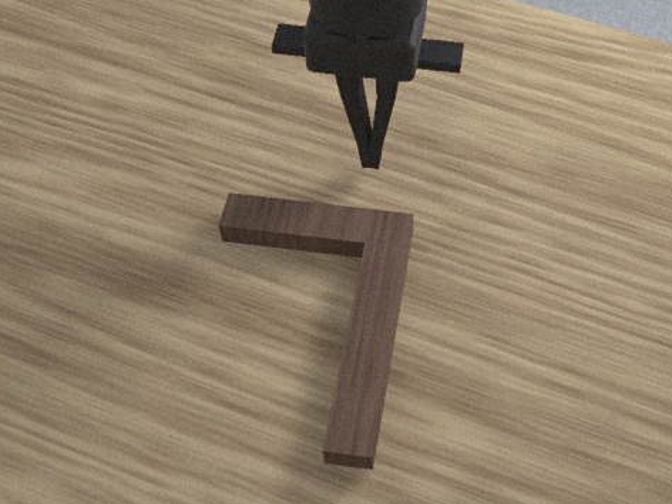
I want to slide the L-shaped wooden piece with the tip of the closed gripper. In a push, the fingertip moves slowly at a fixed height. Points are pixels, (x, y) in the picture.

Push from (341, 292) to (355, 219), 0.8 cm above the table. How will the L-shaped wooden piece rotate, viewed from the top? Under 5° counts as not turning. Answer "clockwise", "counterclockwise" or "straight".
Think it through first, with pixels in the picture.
In the picture, it goes mostly up.
The center of mass is at (344, 290).
The push's line passes through the center of mass.
Pushing up, through the center of mass, slides it with almost no turn.
Answer: straight
